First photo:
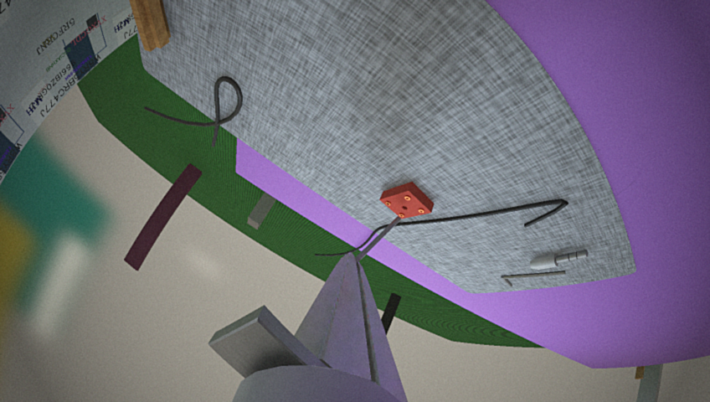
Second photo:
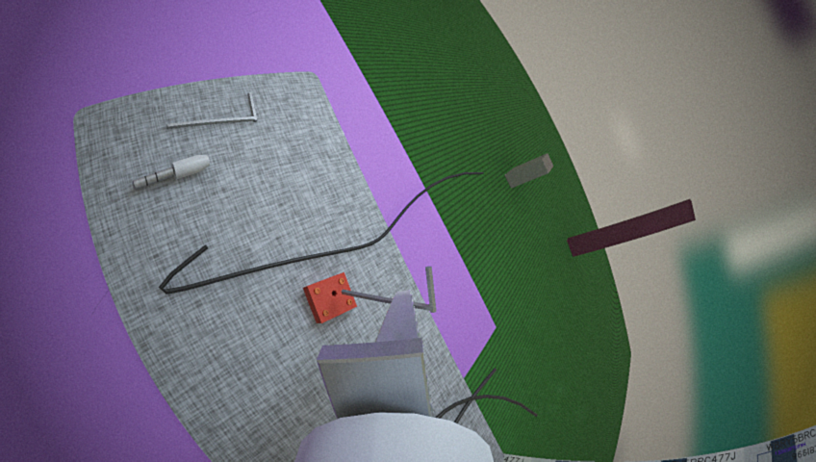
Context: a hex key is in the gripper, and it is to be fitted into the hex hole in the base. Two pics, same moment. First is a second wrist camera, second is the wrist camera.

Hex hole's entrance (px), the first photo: (404, 208)
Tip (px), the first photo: (399, 218)
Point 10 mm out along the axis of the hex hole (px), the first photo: (400, 218)
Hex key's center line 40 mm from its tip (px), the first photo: (363, 252)
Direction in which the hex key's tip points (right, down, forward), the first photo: [0.68, -0.58, 0.45]
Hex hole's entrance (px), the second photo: (334, 293)
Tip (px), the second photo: (342, 291)
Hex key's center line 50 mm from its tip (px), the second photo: (402, 303)
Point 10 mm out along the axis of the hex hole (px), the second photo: (341, 291)
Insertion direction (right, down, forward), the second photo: [-0.68, 0.28, 0.68]
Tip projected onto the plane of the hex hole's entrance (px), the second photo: (336, 293)
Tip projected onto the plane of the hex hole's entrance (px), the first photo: (403, 208)

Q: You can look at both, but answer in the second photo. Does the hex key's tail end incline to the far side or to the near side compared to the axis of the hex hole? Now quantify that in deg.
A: Far side, 12°

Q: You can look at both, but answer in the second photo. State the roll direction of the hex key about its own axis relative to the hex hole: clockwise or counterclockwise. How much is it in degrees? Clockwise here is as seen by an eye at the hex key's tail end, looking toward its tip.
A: Hard to tell from this view: probably between 7° clockwise and 40° counterclockwise. I'd look again from closer, or from another side.

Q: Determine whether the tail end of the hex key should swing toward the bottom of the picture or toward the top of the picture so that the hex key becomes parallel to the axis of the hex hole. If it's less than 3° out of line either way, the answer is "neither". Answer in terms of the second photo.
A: Up

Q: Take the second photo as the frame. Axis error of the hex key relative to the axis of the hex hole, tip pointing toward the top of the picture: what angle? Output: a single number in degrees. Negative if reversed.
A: 17

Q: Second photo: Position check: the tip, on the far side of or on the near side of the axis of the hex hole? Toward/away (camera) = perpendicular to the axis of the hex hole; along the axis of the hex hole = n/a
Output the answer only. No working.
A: Far side

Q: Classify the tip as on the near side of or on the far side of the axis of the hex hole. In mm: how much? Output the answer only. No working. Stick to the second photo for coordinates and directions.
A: Far side, 2 mm
